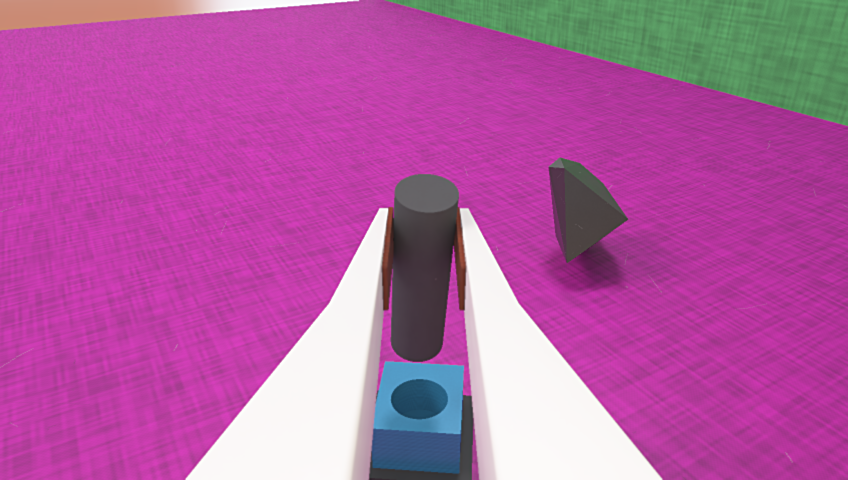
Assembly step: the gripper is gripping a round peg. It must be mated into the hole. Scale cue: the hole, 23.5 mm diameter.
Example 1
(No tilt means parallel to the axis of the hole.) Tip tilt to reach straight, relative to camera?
12° toward the camera.

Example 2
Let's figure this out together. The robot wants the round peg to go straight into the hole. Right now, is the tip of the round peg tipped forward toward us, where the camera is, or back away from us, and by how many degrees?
Back away from us, 12 degrees.

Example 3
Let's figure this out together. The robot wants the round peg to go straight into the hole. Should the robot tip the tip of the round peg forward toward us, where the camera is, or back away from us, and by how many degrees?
Forward toward us, 12 degrees.

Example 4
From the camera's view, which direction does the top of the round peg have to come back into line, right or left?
Left

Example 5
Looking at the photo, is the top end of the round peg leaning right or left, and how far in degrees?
Right, 3°

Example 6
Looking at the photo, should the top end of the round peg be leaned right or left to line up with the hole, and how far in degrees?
Left, 3°

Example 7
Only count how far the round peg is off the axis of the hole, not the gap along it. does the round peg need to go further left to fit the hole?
no

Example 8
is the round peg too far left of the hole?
yes
